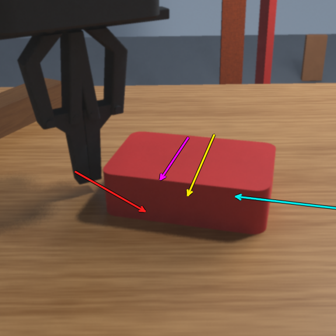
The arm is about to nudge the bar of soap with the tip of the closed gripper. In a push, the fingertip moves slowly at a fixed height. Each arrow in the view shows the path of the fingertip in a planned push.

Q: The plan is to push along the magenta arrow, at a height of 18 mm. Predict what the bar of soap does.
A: It slides, and turns counterclockwise by about 40° (seen from above).
